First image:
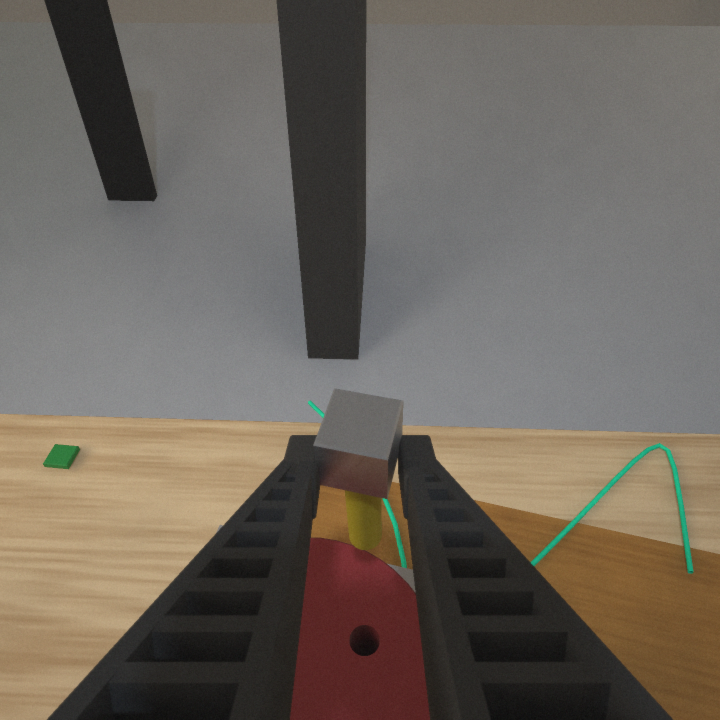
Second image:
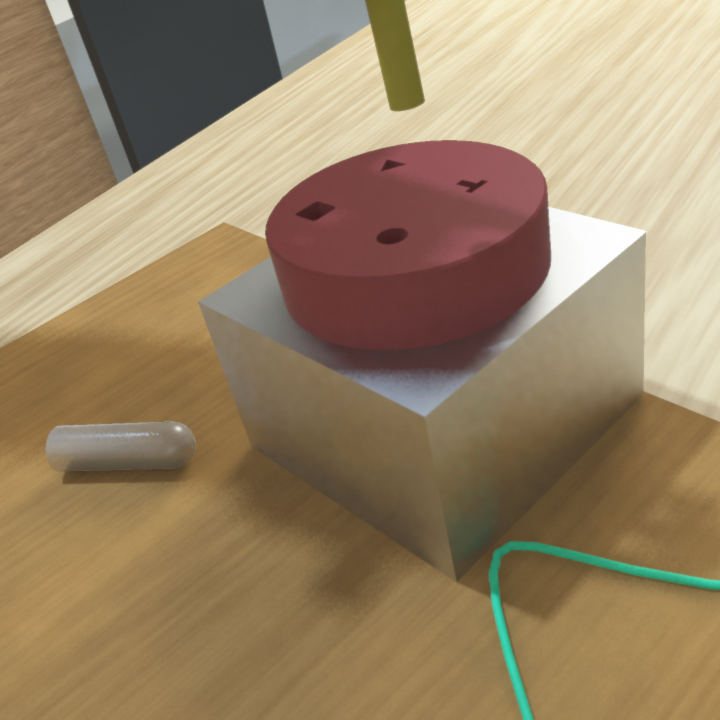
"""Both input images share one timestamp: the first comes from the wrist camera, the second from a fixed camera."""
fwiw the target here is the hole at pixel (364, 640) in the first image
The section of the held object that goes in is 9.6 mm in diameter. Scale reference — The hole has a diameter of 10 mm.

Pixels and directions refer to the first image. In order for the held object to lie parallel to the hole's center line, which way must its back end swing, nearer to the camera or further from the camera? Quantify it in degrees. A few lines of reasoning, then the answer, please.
Tip at [365, 534]
50 mm back along its center line: [360, 435]
If it were straight, that would be at [365, 421]
The difference has a component of 13.0 px nearer to the camera
At about 3.27 px/mm, that's 13.0 / 3.27 = 4.0 mm
Its back end leans asin(4.0 / 50) = 5° that way, so its tip points further from the camera
So: further, 5°
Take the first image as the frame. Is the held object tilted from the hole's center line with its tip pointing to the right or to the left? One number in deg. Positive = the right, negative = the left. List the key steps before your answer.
Tip at [365, 534]
50 mm back along its center line: [360, 435]
If it were straight, that would be at [365, 421]
The difference has a component of 5.2 px to the left
At about 4.27 px/mm, that's 5.2 / 4.27 = 1.2 mm
Its back end leans asin(1.2 / 50) = 1° that way, so its tip points to the right
So: 1
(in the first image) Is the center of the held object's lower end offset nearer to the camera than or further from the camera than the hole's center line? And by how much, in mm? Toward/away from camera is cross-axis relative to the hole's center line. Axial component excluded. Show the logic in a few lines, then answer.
The first image: tip at [365, 534], hole at [364, 640]
The second image: tip at [407, 104], hole at [392, 235]
Let g be the gap along the axis, d the offset away from the first image's camera, and s the offset to the right in the first image
s ≈ 0.2 mm
In the first image it looks 28.1 mm out along the axis: 0.37 g + 0.93 d = 28.1
In the second image it looks 33.5 mm out along the axis: 0.88 g - 0.28 d - 0.39 s = 33.5
Solving: g = 42.4 mm, d = 13.3 mm
So: further, 13.3 mm
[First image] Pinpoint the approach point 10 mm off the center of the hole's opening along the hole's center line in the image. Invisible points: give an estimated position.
[364, 627]
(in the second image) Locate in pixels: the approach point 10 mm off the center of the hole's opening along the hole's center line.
[386, 206]
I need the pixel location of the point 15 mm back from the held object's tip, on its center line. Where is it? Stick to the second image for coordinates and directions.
[395, 48]
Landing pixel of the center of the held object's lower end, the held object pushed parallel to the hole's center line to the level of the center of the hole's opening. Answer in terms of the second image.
[429, 241]
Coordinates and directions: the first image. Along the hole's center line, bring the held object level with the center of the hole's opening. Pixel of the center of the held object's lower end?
[365, 600]
